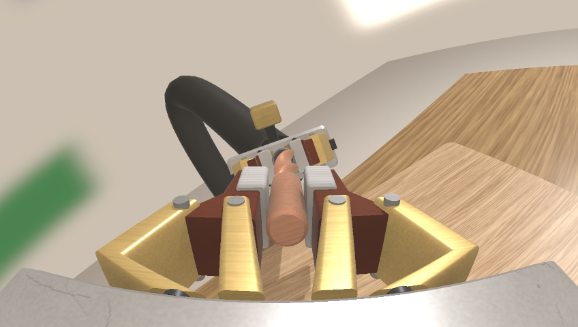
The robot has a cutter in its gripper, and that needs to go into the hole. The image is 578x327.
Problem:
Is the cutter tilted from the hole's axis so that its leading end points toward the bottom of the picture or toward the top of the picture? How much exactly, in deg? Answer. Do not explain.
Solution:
14° up

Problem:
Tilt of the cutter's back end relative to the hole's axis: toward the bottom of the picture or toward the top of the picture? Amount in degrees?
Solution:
14° down

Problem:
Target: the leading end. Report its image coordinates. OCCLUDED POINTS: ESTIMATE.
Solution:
(286,157)

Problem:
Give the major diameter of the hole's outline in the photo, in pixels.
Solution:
19

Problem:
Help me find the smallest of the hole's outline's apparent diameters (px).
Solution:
19

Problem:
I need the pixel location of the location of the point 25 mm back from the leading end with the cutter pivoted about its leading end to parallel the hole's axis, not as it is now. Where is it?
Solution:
(286,157)

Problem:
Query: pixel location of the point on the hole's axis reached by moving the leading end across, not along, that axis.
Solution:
(283,158)

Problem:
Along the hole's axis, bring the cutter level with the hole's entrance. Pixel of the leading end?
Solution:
(285,158)

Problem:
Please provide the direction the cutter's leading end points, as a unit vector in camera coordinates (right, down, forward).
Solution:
[-0.01, -0.25, 0.97]

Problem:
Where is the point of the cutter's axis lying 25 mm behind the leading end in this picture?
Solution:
(286,169)

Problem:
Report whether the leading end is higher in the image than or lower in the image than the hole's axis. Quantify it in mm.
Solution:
1 mm higher

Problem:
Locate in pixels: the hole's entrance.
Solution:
(283,159)
